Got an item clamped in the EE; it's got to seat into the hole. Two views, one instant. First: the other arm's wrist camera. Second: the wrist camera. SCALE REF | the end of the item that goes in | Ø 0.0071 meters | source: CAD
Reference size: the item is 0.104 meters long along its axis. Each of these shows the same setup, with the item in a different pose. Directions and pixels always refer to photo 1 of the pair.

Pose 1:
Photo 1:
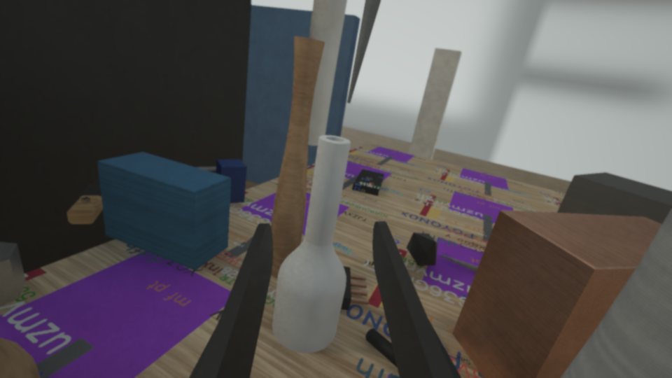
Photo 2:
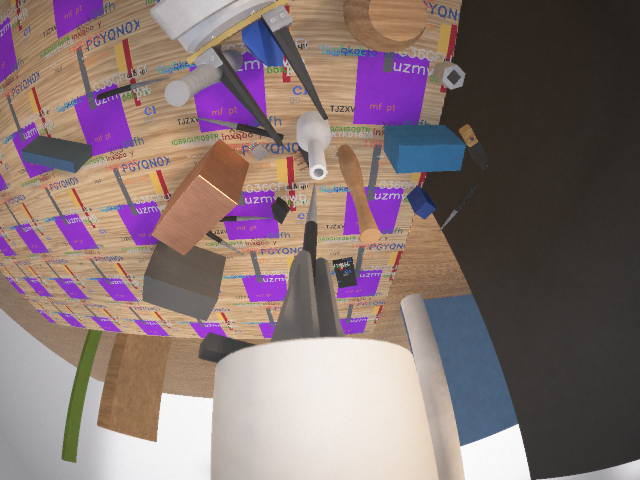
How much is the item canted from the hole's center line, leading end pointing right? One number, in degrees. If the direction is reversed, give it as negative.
-3.7
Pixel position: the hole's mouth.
(335, 139)
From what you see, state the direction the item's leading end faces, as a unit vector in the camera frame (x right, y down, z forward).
[-0.22, 0.88, 0.43]

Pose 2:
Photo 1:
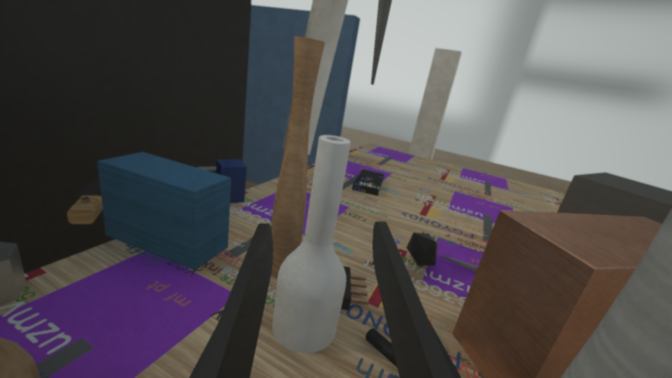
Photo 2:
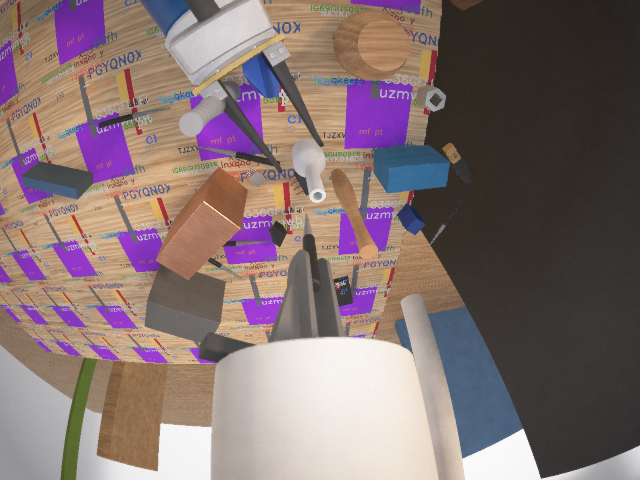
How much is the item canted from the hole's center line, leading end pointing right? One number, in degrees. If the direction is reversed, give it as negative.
2.9
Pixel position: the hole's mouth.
(335, 139)
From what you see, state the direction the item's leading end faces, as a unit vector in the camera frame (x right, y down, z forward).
[-0.08, 0.80, 0.60]

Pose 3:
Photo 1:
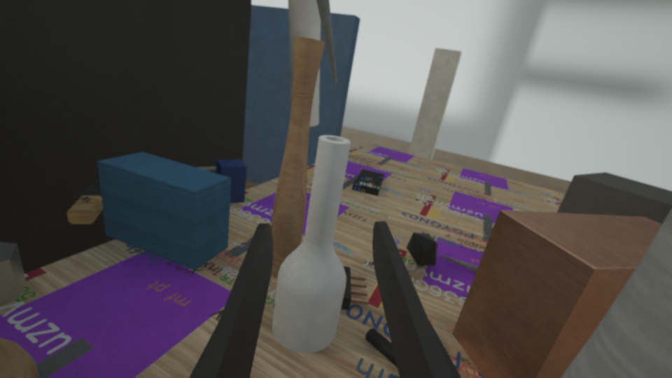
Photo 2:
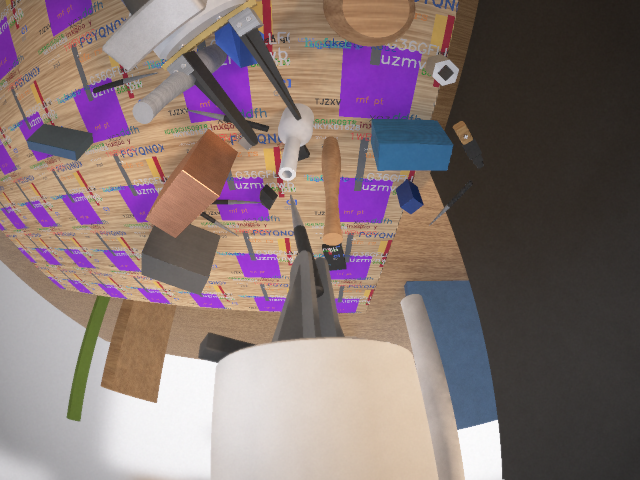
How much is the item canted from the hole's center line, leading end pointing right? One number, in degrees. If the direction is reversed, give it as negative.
17.9
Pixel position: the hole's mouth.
(335, 139)
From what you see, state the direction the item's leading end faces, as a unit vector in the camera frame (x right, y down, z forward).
[0.16, 0.85, 0.50]

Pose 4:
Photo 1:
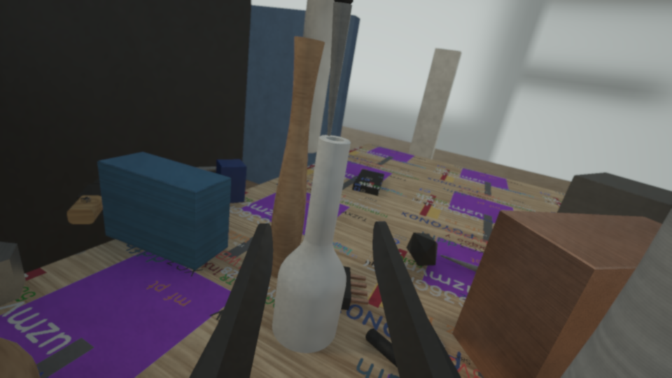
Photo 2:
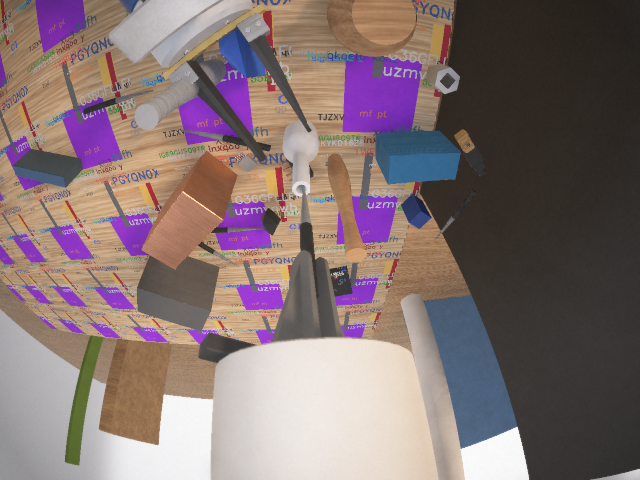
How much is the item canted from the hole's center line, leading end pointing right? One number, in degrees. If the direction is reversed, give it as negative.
2.7
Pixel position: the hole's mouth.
(335, 139)
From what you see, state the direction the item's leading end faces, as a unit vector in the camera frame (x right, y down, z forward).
[-0.11, 0.90, 0.43]

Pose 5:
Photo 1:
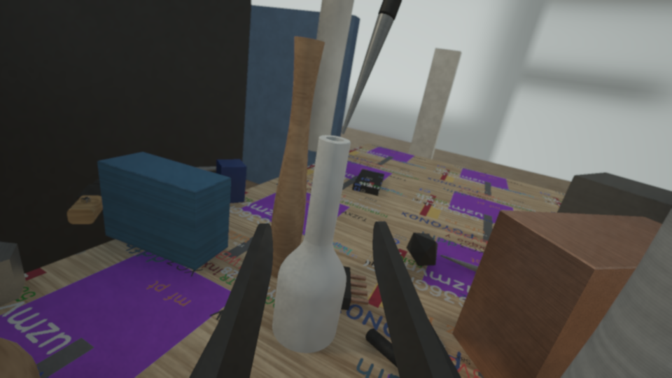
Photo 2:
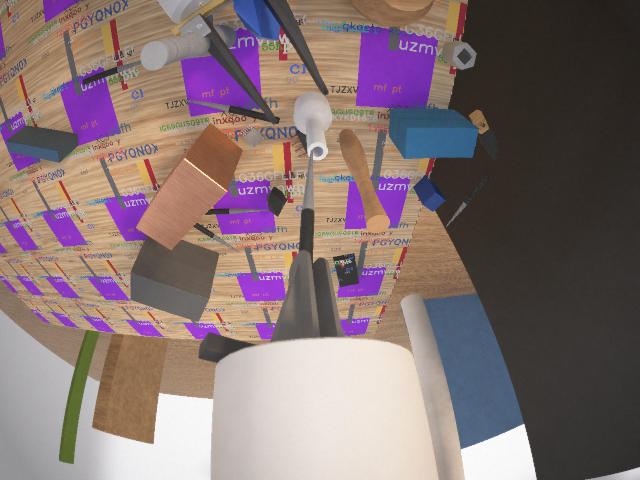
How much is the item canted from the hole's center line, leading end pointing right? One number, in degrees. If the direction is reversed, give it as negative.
-11.2
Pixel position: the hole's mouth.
(335, 139)
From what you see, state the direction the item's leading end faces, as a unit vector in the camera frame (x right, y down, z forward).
[-0.35, 0.93, 0.10]
